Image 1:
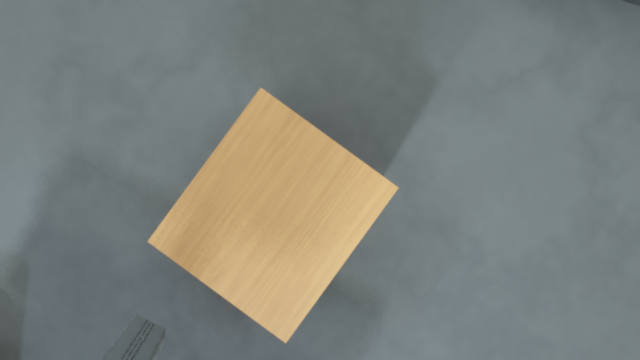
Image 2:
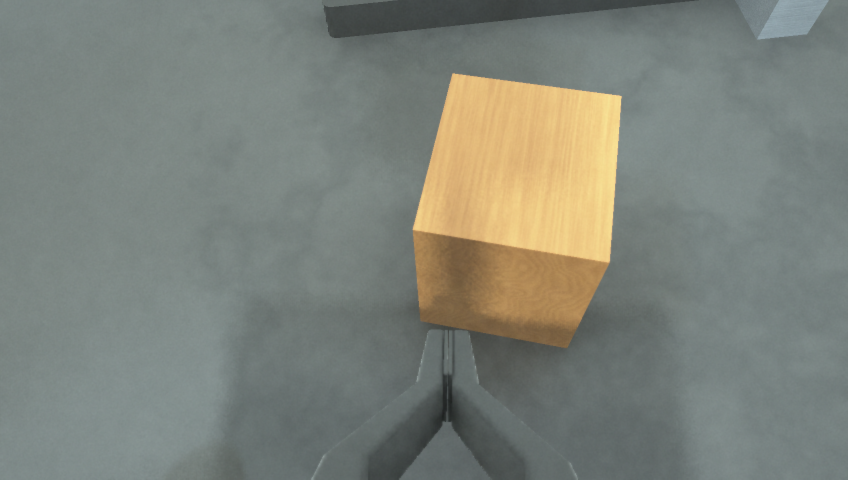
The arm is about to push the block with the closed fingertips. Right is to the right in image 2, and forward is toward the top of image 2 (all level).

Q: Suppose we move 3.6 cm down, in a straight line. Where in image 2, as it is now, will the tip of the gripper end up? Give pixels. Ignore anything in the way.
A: (447, 389)

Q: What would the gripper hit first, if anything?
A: Nothing
